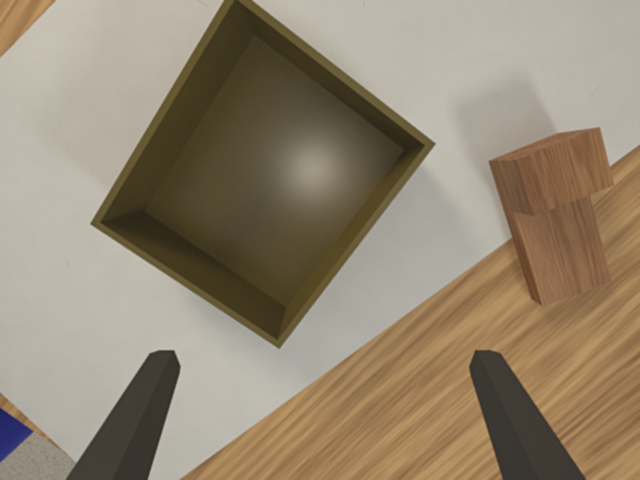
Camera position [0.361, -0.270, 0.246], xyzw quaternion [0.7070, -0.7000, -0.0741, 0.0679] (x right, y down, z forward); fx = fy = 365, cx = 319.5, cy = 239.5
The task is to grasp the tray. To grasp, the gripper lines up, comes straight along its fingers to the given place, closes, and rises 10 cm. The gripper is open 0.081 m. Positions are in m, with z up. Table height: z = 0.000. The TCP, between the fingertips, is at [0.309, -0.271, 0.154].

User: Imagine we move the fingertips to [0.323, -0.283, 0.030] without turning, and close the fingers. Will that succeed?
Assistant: Yes.

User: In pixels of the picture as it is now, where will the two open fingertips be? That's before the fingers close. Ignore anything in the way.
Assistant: [276, 230] and [411, 229]

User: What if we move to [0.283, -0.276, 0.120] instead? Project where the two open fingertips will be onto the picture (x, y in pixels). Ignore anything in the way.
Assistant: [230, 372] and [442, 372]

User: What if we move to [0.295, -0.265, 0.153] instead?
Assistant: [161, 397] and [443, 397]
